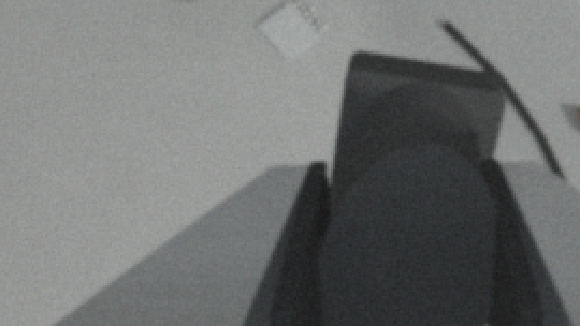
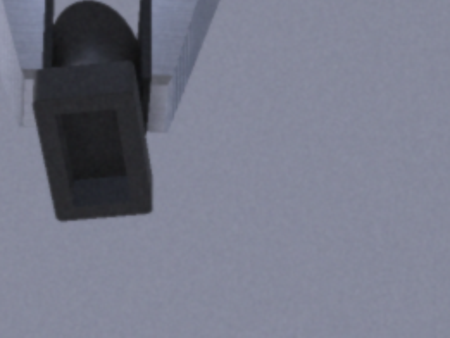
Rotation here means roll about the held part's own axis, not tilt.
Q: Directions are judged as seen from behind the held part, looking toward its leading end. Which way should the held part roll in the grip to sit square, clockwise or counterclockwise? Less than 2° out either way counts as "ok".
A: counterclockwise

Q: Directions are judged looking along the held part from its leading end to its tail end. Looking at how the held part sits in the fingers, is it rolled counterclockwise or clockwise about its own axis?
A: counterclockwise

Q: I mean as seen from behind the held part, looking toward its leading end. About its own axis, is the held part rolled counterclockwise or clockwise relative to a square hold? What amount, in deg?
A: clockwise, 11°
